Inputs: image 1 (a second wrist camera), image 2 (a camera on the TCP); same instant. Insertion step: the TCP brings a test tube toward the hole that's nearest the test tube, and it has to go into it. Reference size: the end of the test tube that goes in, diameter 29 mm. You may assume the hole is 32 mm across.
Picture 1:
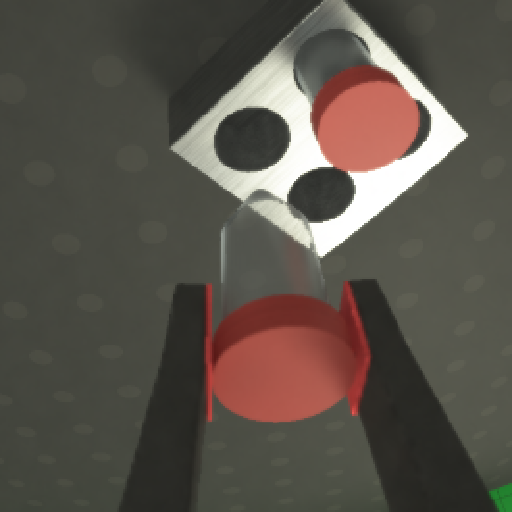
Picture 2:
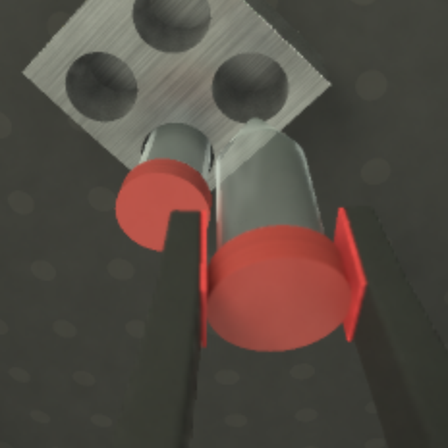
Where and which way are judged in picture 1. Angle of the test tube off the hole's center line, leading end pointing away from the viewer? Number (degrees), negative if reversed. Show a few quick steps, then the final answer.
If it were straight, the test tube would be seen about 39° from end-on
It's seen about 31° from end-on
Its rear end leans 39 - 31 = 8° toward the viewer, so its leading end points away from the viewer
Answer: 8
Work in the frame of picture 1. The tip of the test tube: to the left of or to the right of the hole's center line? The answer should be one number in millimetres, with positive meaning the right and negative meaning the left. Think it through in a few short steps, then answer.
Leading end at (260, 197), hole at (252, 140)
Gap along the axis ≈ 37.8 mm
Pushed straight in, it lands at (247, 140)
Its miss has a component of 4.8 px to the left
Scale that way ≈ 2.45 px/mm
Offset = 4.8 / 2.45 = 2.0 mm
Answer: -2.0
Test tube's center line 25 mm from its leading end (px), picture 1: (266, 237)
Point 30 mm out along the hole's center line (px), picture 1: (263, 184)
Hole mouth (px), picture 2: (250, 89)
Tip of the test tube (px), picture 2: (255, 126)
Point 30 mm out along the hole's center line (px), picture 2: (249, 117)
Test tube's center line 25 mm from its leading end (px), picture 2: (260, 167)
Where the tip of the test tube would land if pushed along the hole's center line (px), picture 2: (255, 89)
